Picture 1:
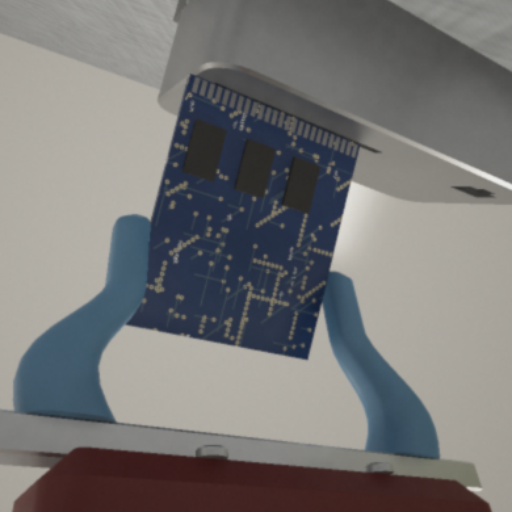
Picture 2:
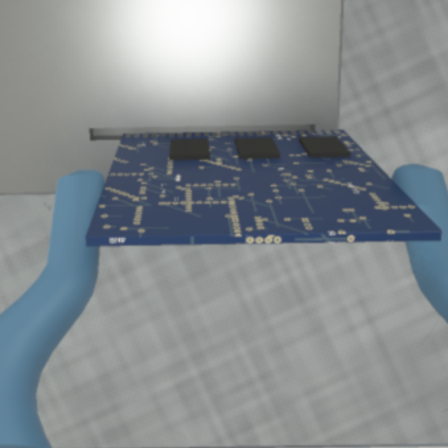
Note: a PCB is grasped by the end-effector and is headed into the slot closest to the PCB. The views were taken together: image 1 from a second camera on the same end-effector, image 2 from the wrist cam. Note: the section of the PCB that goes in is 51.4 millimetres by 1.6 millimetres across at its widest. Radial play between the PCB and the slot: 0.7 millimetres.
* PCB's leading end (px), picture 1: (280, 112)
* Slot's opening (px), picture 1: (302, 121)
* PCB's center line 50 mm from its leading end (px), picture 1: (232, 302)
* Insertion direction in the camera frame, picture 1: [0.27, -0.96, -0.03]
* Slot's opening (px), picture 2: (201, 132)
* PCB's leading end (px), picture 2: (233, 134)
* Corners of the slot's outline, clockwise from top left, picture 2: (89, 128), (315, 124), (314, 136), (89, 140)
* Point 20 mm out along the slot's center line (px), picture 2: (203, 149)
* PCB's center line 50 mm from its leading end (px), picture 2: (255, 212)
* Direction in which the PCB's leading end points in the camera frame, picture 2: [0.00, -0.30, 0.95]
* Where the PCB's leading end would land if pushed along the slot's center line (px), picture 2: (232, 134)
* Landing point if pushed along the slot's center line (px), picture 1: (280, 111)
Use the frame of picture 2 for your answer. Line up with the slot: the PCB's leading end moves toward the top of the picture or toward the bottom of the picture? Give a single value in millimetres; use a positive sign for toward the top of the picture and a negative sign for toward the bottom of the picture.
+0.5
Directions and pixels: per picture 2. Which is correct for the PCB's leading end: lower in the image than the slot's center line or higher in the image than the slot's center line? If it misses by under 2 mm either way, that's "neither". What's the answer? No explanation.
neither
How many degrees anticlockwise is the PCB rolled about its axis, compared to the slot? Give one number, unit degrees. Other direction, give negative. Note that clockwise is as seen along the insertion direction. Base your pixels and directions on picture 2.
0
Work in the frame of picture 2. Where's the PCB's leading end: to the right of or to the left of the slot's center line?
Right
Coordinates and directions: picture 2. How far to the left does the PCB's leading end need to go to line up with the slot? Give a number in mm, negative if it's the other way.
+7.3
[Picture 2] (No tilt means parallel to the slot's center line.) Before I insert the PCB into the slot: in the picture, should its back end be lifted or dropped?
Lifted
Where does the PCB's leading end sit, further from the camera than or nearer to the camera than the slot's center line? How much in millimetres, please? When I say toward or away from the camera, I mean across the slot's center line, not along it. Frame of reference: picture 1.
Nearer, 3.9 mm
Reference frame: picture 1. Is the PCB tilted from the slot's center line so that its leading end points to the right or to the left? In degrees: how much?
Left, 2 deg
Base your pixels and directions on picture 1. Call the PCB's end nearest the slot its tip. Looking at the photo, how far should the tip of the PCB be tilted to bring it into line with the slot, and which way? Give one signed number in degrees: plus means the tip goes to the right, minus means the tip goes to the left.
2°
